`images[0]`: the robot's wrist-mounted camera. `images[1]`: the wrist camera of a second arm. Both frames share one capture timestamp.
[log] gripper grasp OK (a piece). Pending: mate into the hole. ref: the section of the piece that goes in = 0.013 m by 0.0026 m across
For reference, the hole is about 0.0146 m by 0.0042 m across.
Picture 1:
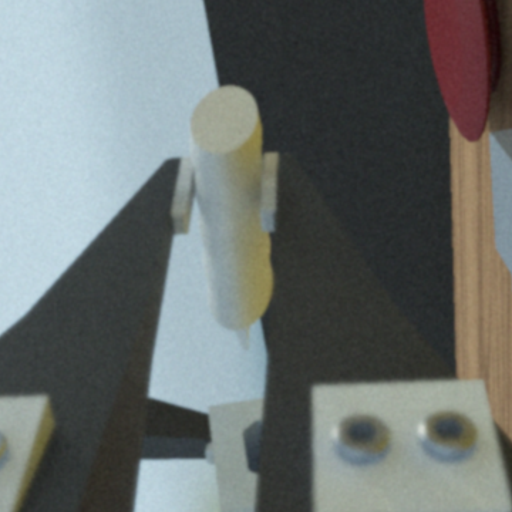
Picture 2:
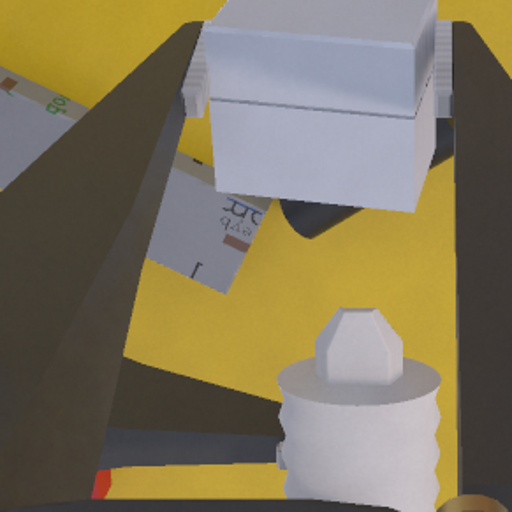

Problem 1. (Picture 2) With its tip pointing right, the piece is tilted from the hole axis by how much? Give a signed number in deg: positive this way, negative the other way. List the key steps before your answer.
Tip at (357, 310)
30 mm back along its center line: (361, 465)
If it were straight, that would be at (361, 465)
The difference has a component of 0.0 px right
At about 6.5 px/mm, that's 0.0 / 6.5 = 0.0 mm
Its rear end leans asin(0.0 / 30) = 0° that way
Answer: 0
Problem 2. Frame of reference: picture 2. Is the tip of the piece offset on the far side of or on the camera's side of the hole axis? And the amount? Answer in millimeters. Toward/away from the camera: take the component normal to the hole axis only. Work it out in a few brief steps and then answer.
Picture 2: tip at (357, 310), hole at (329, 169)
Picture 1: tip at (245, 341), hole at (256, 448)
Let g be the gap along the axis, d the offset away from picture 2's camera, and s the offset to the right in picture 2
s ≈ 3.4 mm
In picture 2 it looks 20.3 mm out along the axis: 0.84 g - 0.54 d + 0.01 s = 20.3
In picture 1 it looks -0.1 mm across the axis (right is positive): 0.98 d + 0.2 s = -0.1
Solving: g = 23.6 mm, d = -0.8 mm
Answer: Camera's side, 0.8 mm
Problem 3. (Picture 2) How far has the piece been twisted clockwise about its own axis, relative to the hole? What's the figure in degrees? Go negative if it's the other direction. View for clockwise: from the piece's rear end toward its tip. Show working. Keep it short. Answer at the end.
Across its tip, its midline runs from (339, 309) to (375, 310)
Matched to the hole, that would run from (340, 308) to (375, 312)
So it's rolled about 9° clockwise
Answer: 9
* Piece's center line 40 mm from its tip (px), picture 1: (227, 147)
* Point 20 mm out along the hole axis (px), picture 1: (248, 369)
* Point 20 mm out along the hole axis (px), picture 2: (333, 288)
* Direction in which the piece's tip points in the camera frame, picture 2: [0.01, -0.90, -0.44]
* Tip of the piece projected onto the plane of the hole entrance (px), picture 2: (354, 171)
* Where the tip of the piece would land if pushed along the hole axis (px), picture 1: (254, 435)
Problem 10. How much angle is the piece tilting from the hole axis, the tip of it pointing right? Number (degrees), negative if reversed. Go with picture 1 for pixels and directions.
0
